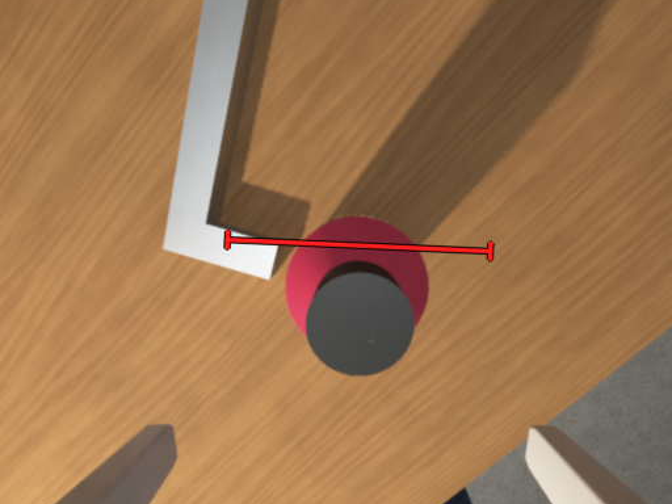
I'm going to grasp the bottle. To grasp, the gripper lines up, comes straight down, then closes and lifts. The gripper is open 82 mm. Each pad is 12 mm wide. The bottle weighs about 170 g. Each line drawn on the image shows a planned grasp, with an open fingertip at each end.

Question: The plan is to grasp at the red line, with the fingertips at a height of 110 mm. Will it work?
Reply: No.
